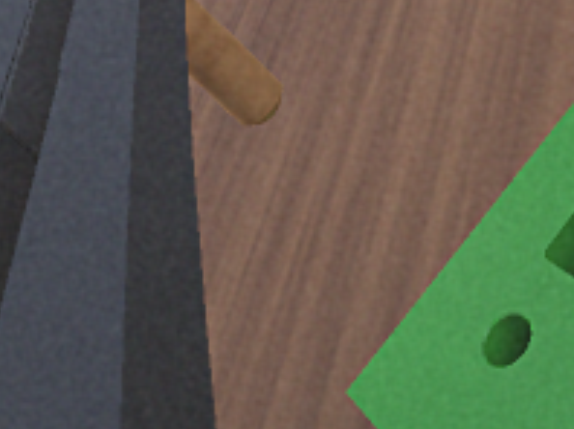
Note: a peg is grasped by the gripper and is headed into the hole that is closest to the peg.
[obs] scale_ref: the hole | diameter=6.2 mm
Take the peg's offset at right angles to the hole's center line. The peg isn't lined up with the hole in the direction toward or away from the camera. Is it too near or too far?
Too near
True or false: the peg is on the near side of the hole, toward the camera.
True
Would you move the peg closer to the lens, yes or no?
No
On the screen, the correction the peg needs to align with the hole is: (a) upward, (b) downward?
(a) upward
